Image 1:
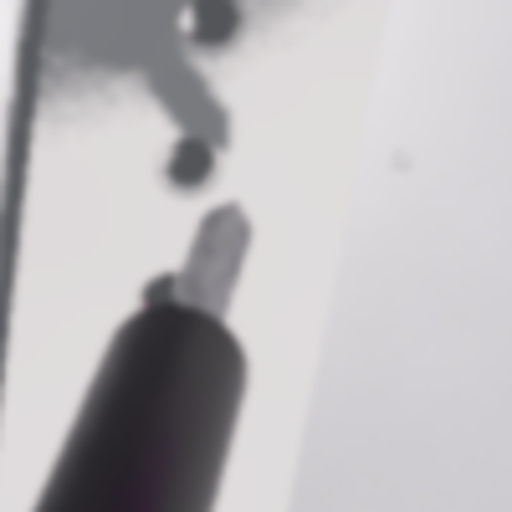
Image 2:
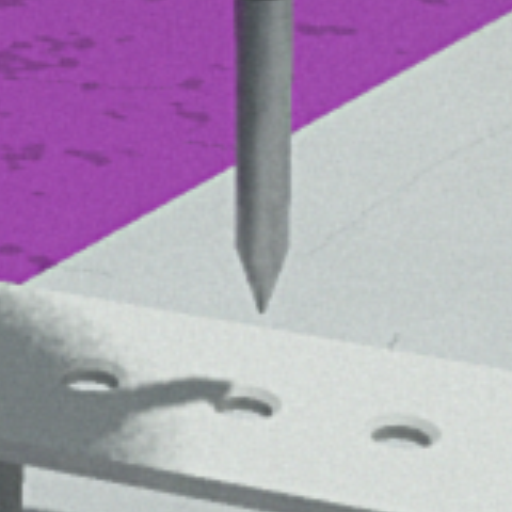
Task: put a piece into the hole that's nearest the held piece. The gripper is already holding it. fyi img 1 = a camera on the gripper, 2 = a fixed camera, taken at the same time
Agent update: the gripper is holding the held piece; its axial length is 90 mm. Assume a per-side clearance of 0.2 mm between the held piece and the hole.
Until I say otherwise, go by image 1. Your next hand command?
Swing the piece's back end 11 degrees to the right and 6 degrees further from the camera, pivoting on its tip. Shift the piece 3.5 mm to the left and 1.3 mm nearer to the camera. Then guide it straight in.

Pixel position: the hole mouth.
(188, 166)

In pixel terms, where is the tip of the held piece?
(235, 203)

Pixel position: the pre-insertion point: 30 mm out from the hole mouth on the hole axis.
(215, 318)

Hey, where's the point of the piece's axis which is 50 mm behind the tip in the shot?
(137, 475)

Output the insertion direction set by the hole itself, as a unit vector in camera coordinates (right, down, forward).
[0.00, -0.45, 0.89]

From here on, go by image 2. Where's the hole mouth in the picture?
(244, 402)

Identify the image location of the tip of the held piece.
(262, 310)

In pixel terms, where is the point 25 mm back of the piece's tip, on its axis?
(263, 61)

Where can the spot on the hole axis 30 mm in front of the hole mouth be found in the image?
(275, 72)

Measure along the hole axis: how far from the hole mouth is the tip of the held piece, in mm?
7.1 mm

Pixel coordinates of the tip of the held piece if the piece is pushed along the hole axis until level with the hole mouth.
(254, 384)

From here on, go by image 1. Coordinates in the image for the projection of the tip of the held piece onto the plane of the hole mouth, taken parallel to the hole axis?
(228, 171)
